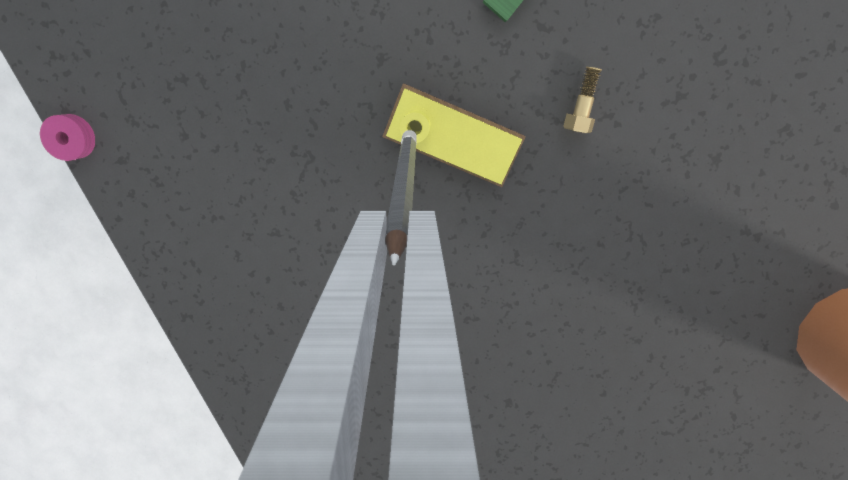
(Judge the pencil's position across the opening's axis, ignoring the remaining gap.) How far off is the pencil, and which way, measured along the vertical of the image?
1.0 mm toward the bottom

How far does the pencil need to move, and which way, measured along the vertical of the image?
1.0 mm toward the top

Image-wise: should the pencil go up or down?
Up

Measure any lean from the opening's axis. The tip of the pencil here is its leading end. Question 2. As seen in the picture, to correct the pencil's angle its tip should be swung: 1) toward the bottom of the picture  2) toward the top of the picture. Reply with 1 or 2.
1

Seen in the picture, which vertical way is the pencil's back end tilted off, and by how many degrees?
Down, 6°

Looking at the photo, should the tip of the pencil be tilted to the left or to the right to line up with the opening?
To the right.
